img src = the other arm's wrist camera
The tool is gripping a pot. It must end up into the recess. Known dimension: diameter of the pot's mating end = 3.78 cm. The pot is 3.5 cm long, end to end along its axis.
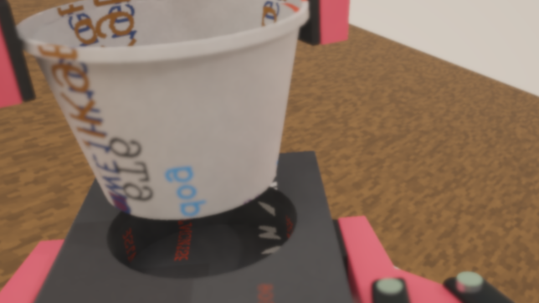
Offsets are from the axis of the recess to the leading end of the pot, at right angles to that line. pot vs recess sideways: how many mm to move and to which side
1.1 mm, right
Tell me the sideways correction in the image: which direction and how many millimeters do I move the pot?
Right, 1.1 mm
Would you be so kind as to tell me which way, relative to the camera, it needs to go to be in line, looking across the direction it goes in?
Toward the camera
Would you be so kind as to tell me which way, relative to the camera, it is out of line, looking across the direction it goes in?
Away from the camera
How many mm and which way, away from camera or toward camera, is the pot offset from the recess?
3.7 mm away from the camera.
